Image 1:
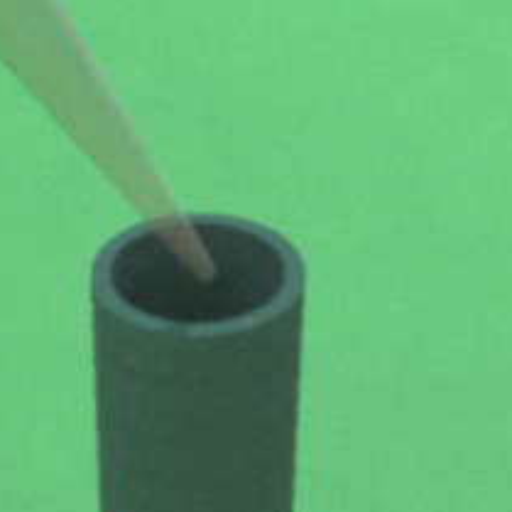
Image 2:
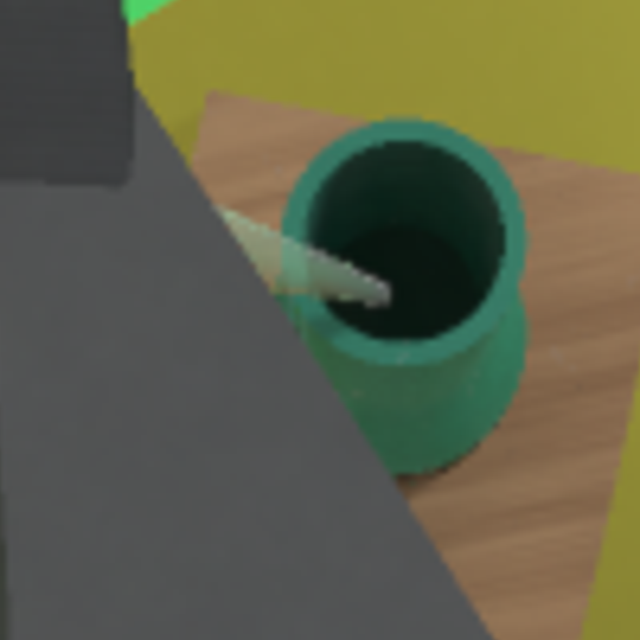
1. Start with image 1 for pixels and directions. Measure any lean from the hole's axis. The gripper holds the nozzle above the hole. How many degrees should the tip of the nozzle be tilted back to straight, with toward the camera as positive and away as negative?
+14°
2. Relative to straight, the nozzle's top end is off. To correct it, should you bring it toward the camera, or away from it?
away
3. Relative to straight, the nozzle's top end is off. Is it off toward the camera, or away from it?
toward
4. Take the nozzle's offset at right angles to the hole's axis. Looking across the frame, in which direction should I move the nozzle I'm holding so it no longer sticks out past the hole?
To the left.
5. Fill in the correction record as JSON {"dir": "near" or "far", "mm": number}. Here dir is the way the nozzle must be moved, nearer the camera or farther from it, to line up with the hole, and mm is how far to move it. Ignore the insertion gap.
{"dir": "far", "mm": 4.5}
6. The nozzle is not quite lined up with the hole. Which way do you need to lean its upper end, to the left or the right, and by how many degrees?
To the right, 26°
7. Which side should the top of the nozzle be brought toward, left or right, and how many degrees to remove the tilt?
Right, 26°
